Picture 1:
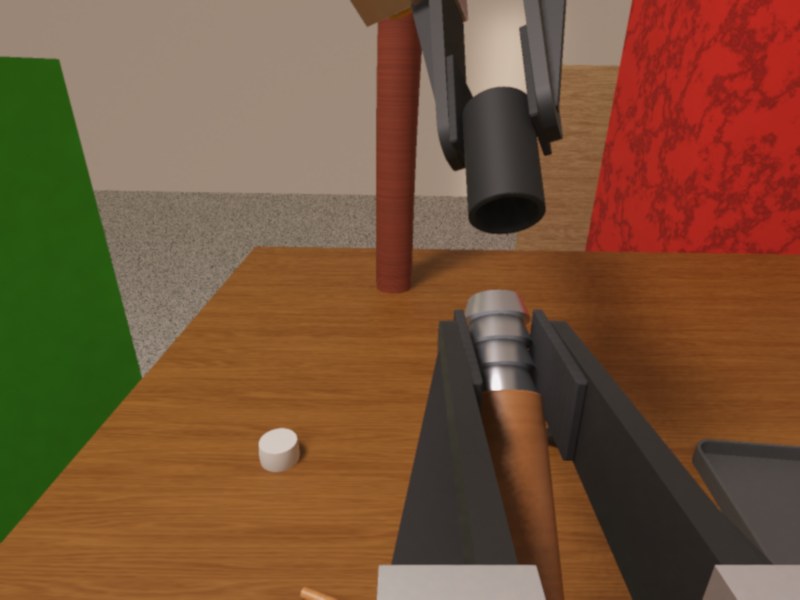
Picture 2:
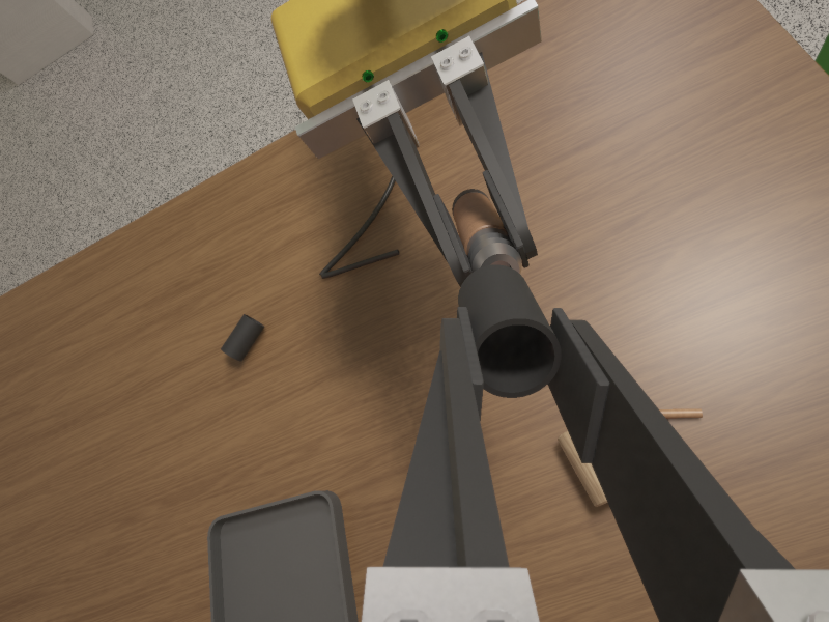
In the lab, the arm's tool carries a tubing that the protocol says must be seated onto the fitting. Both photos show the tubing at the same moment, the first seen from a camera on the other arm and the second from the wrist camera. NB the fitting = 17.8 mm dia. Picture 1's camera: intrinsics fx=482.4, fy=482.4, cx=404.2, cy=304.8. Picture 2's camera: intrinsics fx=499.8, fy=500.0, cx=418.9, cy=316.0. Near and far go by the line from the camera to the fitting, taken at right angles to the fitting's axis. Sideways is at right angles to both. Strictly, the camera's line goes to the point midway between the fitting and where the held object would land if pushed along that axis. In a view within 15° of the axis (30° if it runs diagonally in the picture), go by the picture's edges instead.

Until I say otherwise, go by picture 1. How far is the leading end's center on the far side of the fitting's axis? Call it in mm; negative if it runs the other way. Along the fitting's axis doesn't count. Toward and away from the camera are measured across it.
-2.2

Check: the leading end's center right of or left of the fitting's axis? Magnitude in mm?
5.2 mm right

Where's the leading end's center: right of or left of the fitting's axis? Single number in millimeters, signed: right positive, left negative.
5.2
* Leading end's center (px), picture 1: [506, 215]
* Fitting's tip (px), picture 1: [494, 300]
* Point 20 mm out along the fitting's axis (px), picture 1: [489, 234]
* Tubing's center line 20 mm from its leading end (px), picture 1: [501, 157]
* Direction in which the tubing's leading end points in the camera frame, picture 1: [0.00, 0.93, -0.37]
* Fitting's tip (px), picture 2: [499, 273]
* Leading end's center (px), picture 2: [493, 298]
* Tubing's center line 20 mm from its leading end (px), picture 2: [504, 328]
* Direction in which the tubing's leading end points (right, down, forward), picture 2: [-0.01, -0.43, 0.90]
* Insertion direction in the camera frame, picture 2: [-0.01, -0.43, 0.90]
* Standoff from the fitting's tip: 24.2 mm
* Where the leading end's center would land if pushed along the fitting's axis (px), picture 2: [483, 270]
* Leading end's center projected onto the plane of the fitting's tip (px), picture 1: [513, 295]

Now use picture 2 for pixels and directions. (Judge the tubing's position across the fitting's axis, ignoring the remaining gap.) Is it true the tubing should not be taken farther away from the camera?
No
